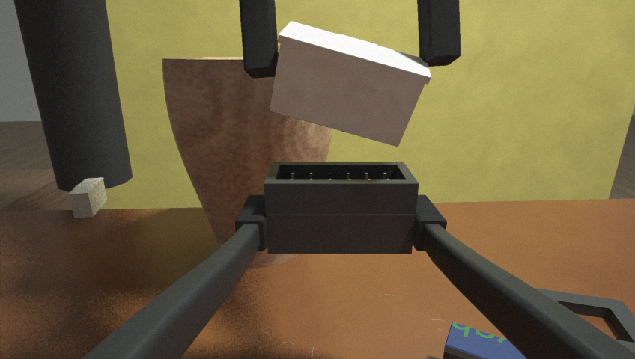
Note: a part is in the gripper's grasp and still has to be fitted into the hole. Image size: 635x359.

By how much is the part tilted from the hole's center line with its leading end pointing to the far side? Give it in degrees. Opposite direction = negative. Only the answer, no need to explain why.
16

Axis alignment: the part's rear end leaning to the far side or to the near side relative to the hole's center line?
Near side

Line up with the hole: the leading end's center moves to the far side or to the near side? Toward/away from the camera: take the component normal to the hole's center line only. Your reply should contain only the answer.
Near side

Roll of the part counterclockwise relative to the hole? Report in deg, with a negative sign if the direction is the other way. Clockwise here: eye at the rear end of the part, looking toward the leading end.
-7

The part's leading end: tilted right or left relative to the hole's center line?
Left

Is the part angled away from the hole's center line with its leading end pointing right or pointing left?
Left

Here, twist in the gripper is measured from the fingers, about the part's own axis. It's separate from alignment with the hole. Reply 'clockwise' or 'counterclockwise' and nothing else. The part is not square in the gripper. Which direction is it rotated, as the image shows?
clockwise

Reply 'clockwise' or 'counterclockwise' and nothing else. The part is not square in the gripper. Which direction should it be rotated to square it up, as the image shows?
counterclockwise
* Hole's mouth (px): (339, 171)
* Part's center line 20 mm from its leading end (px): (354, 55)
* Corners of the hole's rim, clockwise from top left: (279, 164), (396, 164), (406, 179), (275, 179)
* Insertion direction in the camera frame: [0.00, 0.94, 0.35]
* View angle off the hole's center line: 71 deg
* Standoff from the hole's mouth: 16.4 mm
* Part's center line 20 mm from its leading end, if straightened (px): (337, 49)
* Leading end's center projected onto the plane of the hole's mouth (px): (335, 168)
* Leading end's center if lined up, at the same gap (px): (340, 120)
